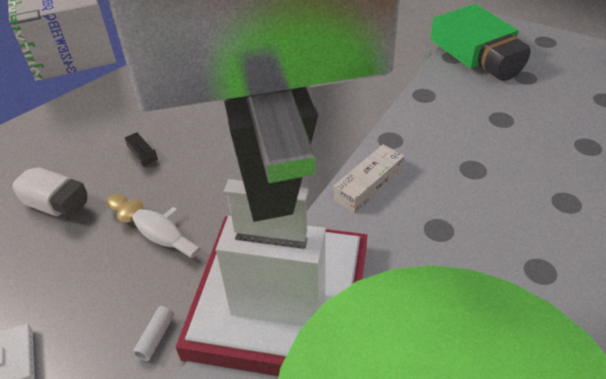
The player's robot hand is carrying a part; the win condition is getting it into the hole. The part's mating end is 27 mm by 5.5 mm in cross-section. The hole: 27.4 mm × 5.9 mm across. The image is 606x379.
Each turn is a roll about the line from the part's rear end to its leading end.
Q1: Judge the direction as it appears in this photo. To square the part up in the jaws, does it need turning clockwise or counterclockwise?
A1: Counterclockwise
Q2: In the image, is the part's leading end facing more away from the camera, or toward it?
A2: Away
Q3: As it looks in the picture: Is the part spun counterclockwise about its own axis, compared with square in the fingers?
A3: No
